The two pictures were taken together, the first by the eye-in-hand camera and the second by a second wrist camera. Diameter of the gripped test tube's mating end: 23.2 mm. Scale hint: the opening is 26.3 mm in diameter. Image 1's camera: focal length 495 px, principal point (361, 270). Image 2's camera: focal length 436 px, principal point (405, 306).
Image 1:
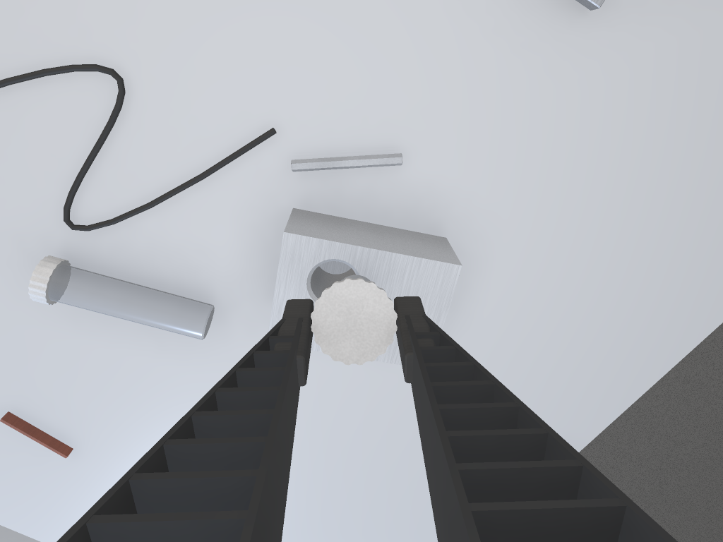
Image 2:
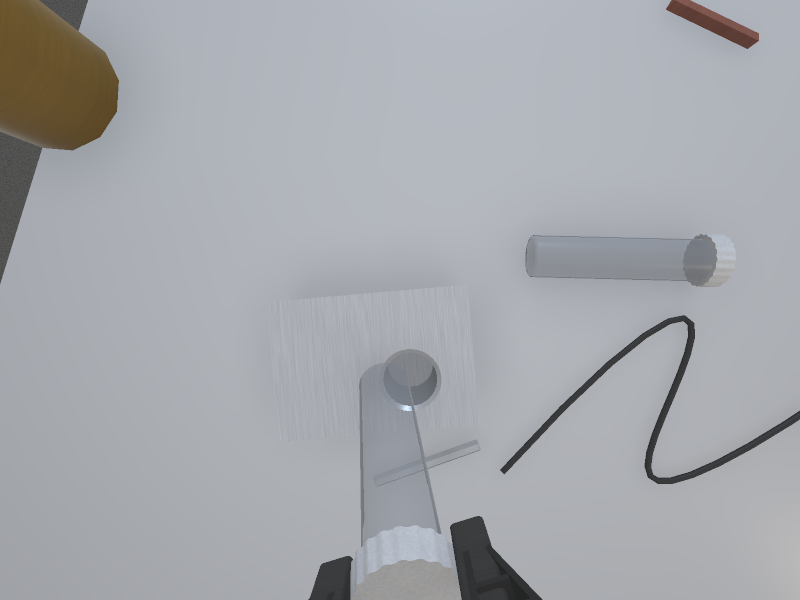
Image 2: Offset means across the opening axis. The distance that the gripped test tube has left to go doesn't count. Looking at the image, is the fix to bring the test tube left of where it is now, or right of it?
The fix is to bring it right.
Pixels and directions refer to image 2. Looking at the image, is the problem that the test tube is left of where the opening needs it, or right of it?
It's left of it.
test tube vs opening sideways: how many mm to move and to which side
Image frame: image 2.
12.3 mm, right
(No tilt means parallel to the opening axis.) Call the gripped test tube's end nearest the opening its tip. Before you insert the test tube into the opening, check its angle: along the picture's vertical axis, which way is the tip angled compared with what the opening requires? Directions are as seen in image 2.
Up
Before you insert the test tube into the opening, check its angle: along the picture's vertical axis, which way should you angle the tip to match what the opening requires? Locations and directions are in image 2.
Down
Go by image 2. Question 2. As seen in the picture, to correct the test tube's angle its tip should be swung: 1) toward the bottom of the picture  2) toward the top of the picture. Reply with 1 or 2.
1
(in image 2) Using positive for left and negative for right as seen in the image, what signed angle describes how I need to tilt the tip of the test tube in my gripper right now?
-7°
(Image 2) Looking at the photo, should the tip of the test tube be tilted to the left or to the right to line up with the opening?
To the right.
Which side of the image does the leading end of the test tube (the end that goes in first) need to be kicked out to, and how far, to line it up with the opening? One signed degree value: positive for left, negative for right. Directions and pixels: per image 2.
-7°
